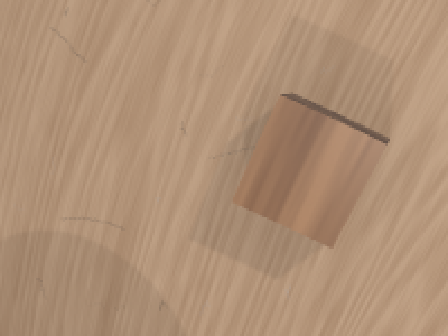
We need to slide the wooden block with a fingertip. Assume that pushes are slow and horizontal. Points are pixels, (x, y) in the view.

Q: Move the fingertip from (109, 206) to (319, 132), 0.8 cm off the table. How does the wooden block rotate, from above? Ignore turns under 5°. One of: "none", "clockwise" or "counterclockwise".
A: clockwise
